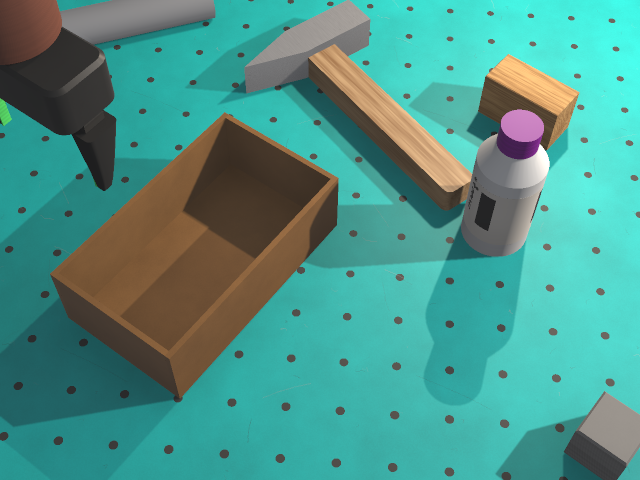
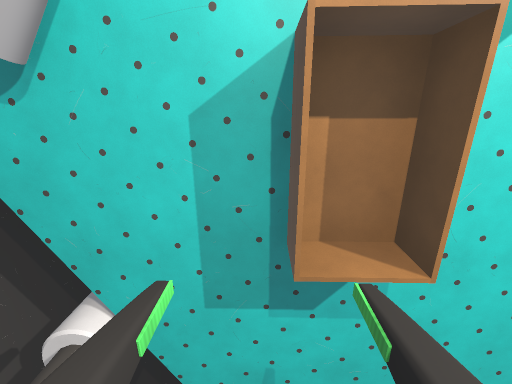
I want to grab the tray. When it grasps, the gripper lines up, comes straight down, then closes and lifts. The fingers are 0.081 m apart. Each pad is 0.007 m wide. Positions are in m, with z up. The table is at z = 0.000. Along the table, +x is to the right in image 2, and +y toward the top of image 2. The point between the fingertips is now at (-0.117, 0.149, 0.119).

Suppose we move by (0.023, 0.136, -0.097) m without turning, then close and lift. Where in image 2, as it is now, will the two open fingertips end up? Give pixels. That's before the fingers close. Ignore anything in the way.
(238, 15) and (362, 13)

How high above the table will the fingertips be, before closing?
0.022 m

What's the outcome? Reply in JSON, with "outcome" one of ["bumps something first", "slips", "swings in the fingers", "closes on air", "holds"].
{"outcome": "bumps something first"}

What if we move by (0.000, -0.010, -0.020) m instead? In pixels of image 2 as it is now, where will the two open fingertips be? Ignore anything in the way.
(187, 277) and (338, 279)

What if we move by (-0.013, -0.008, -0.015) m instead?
(159, 278) and (314, 281)

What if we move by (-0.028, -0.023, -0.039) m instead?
(154, 274) and (281, 276)

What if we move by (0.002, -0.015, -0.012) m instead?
(188, 295) and (345, 298)

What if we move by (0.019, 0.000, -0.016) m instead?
(220, 265) and (379, 267)

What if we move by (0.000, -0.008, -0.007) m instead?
(180, 289) and (345, 292)

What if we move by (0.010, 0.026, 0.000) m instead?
(190, 235) and (384, 237)

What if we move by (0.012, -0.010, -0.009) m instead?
(205, 290) and (368, 293)
